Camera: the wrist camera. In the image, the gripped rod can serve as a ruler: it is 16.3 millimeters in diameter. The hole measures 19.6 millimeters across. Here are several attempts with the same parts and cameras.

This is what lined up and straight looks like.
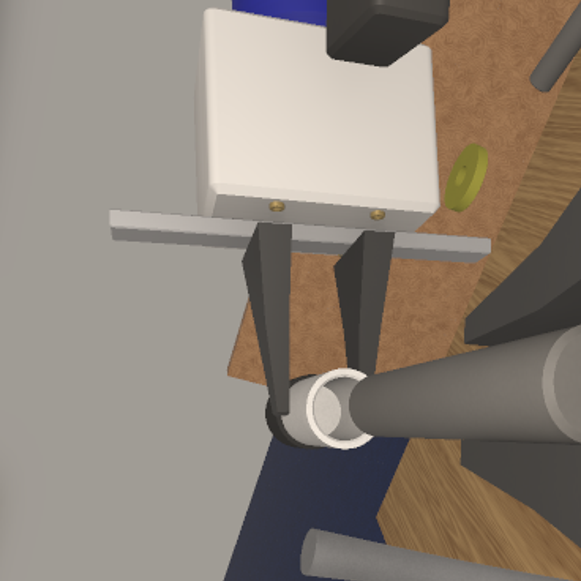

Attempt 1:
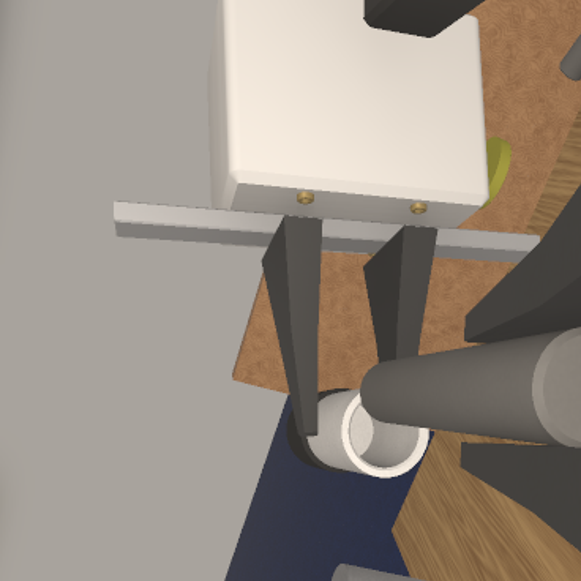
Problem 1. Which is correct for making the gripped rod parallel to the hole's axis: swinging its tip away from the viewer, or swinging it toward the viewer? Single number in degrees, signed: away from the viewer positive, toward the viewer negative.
-3

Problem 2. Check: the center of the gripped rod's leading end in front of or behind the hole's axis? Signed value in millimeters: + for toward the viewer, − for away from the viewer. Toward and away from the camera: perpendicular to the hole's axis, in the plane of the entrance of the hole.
-1.2
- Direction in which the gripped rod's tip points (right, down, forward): [-0.26, -0.04, 0.96]

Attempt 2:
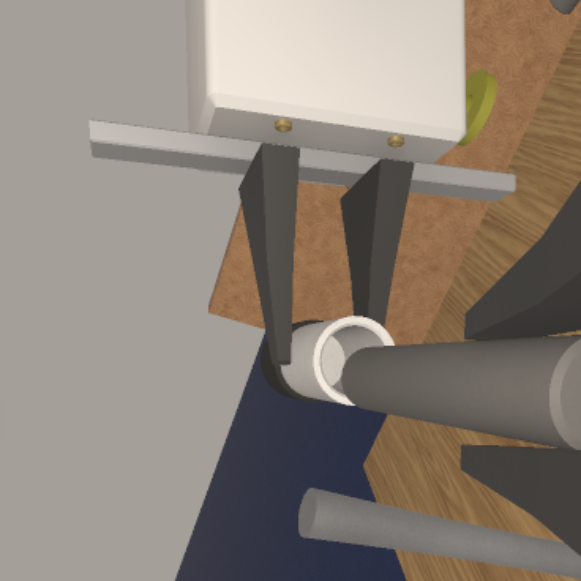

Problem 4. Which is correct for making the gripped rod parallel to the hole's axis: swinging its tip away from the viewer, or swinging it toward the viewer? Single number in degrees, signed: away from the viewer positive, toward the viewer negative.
0

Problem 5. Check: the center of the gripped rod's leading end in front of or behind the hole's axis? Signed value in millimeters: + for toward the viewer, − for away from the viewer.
-0.1
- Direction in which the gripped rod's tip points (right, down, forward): [-0.34, -0.09, 0.93]

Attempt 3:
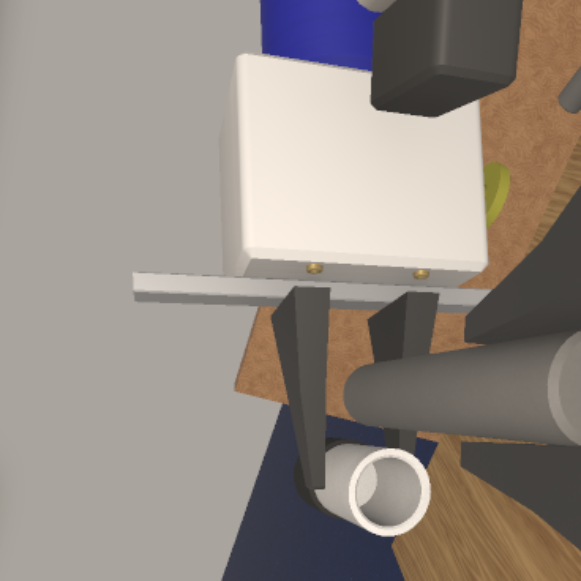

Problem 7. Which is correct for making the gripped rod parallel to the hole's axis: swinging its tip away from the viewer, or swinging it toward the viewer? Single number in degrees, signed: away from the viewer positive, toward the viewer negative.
1

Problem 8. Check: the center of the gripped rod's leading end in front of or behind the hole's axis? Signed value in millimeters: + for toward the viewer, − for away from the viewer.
11.8
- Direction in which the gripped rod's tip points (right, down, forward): [-0.33, -0.03, 0.94]

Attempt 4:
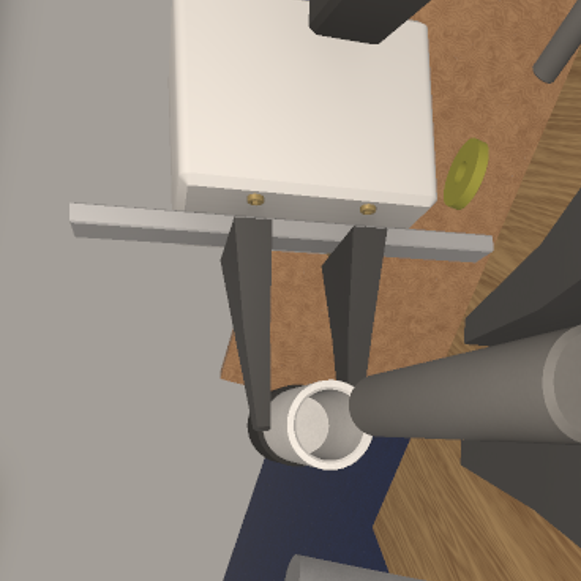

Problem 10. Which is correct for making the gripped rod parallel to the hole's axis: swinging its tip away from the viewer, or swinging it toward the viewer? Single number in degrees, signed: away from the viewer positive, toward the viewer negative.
0

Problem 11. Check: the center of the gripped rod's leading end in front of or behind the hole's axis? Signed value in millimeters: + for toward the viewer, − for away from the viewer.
-9.9
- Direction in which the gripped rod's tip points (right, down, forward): [-0.31, 0.00, 0.95]

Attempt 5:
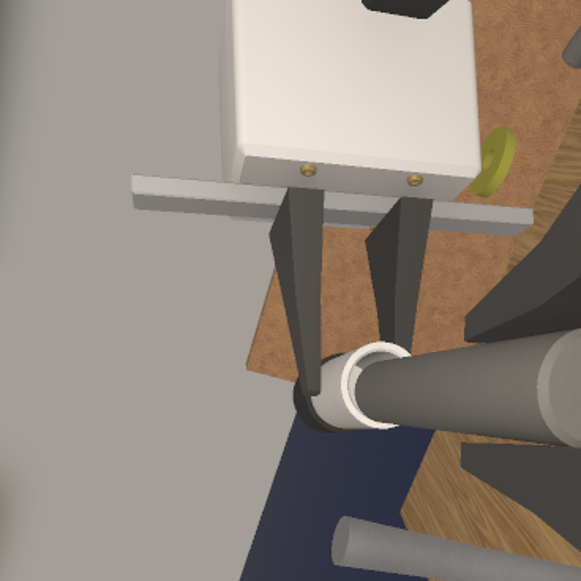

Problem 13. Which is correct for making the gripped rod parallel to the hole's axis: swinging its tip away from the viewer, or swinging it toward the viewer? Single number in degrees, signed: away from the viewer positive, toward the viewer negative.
-1

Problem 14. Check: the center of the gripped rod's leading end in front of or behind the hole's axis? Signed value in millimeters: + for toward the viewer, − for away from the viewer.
4.6
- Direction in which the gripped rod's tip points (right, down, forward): [-0.28, -0.04, 0.96]

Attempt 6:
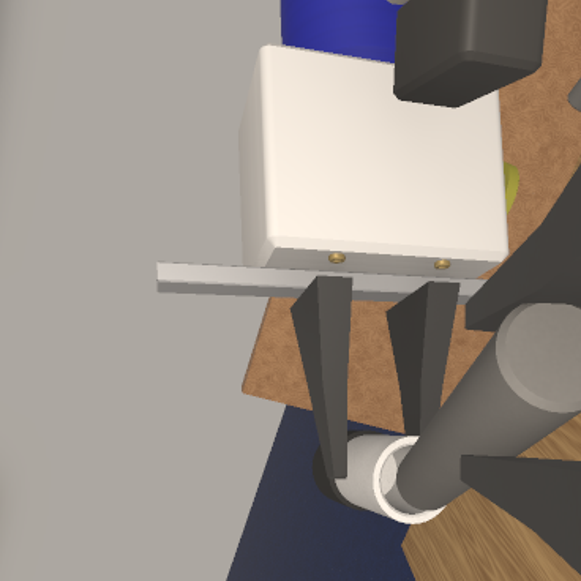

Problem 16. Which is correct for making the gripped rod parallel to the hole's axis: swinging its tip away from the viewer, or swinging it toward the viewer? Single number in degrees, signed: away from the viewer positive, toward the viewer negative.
-15

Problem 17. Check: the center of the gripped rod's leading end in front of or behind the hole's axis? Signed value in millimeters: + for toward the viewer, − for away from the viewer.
1.9
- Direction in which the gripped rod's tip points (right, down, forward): [-0.10, 0.28, 0.96]

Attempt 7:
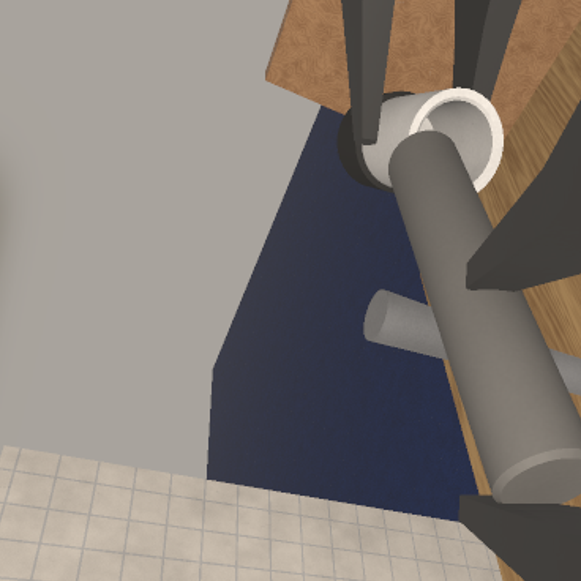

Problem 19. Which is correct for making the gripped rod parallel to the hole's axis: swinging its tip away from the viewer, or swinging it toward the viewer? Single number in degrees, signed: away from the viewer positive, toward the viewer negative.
-3

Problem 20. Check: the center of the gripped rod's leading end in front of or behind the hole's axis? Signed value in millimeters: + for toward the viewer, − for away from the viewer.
10.2
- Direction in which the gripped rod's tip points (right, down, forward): [-0.15, -0.79, 0.60]
